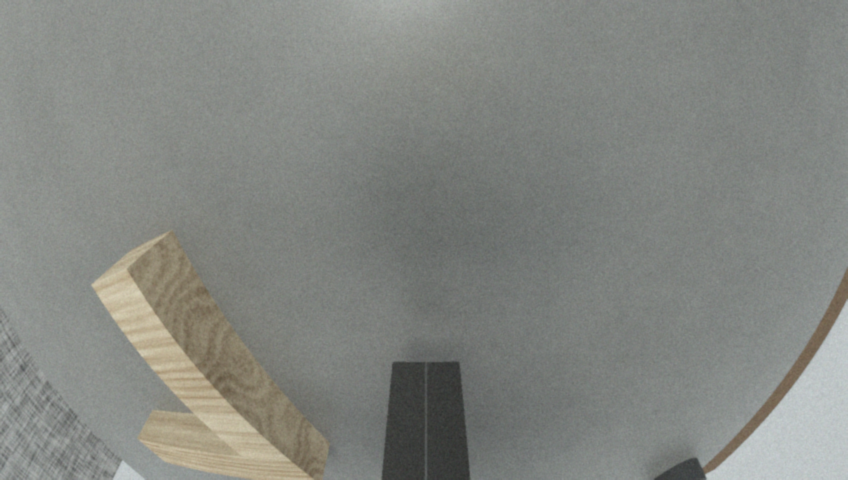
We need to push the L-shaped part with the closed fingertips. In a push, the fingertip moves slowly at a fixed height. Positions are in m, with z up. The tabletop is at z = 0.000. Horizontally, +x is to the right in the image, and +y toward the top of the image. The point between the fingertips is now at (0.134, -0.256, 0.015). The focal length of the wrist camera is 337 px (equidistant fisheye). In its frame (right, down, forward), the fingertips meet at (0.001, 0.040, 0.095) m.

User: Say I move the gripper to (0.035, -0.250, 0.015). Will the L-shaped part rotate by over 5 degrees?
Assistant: Yes
